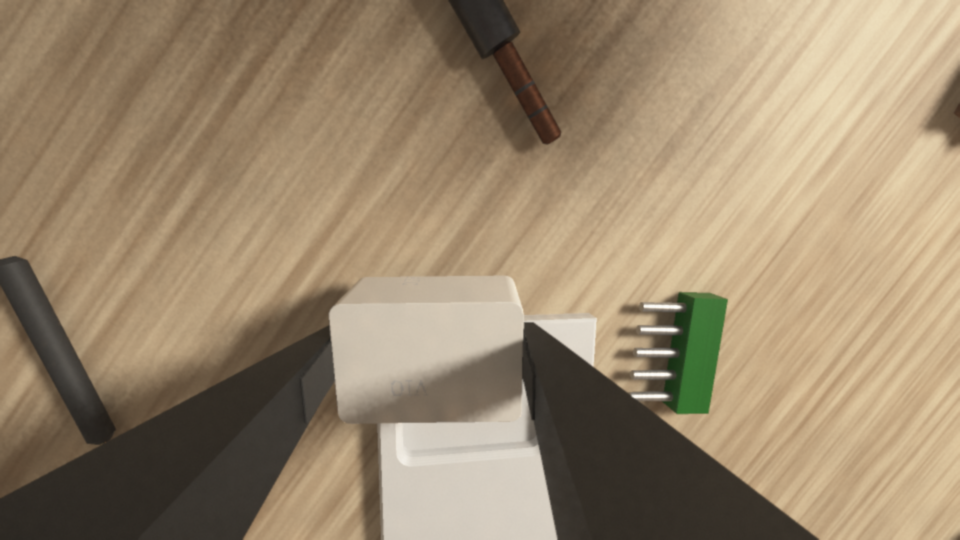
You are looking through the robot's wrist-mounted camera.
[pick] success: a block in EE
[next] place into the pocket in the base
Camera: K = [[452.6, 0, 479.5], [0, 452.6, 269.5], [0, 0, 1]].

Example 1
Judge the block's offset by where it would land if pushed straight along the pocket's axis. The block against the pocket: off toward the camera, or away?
toward the camera

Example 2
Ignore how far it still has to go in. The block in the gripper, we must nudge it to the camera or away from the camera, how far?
Away from the camera, 31.9 mm.

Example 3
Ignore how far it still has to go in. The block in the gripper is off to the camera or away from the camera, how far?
To the camera, 31.9 mm.

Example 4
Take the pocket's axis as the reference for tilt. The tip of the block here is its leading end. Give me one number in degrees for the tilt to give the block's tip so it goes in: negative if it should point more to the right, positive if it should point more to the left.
+9°

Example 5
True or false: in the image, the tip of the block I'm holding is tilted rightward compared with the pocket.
True

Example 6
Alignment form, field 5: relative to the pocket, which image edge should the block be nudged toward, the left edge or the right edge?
Right edge

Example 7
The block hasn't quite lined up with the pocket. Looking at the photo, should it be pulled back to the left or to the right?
It should be pulled back to the right.
